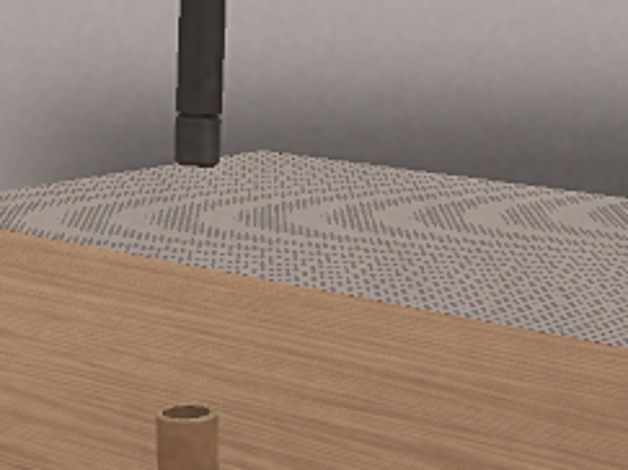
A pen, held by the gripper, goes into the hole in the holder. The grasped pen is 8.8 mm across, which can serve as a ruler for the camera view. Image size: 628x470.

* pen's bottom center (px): (196, 166)
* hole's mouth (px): (186, 412)
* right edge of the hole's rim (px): (211, 411)
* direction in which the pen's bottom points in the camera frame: [-0.06, 0.99, 0.16]
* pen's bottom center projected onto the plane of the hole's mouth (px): (204, 421)
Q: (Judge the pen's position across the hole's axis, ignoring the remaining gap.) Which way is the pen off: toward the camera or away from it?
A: Toward the camera, 7.1 mm.
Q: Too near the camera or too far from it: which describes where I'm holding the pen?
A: Too near the camera.
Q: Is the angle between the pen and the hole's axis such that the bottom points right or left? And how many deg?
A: left, 4°
